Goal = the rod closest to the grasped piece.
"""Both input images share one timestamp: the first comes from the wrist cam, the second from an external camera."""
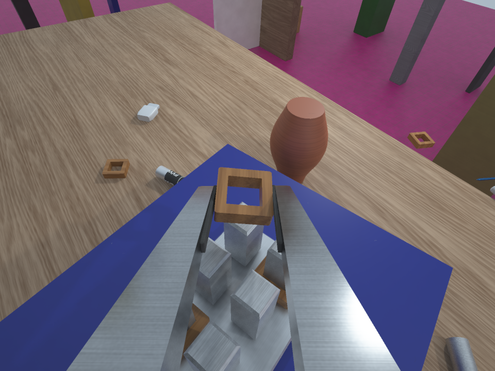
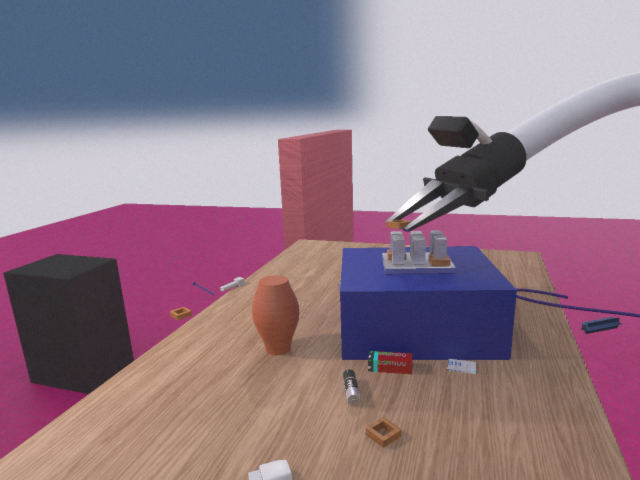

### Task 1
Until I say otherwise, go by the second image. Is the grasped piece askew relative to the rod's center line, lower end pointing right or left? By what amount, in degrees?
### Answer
right, 0.8 degrees
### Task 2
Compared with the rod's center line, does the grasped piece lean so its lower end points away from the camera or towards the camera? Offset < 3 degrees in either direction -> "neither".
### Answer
towards
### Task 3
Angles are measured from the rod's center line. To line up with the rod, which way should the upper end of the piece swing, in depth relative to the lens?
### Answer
Toward the lens
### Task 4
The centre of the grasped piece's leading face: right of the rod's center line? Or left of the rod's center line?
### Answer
right
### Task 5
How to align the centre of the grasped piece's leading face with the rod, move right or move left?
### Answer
left
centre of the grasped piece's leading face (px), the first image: [243, 200]
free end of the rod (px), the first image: [244, 216]
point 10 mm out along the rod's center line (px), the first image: [245, 204]
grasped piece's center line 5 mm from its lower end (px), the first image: [244, 194]
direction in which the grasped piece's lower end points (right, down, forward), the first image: [-0.11, 0.61, 0.78]
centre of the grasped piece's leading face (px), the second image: [399, 227]
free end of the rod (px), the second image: [398, 237]
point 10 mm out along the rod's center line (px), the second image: [398, 230]
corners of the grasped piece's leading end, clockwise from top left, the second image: [386, 227], [400, 225], [413, 227], [399, 229]
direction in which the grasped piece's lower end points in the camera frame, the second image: [0.03, 0.98, 0.19]
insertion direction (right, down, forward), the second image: [0.04, 0.96, 0.29]
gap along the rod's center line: 14.1 mm
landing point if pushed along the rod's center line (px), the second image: [399, 237]
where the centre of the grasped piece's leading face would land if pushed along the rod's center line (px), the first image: [242, 218]
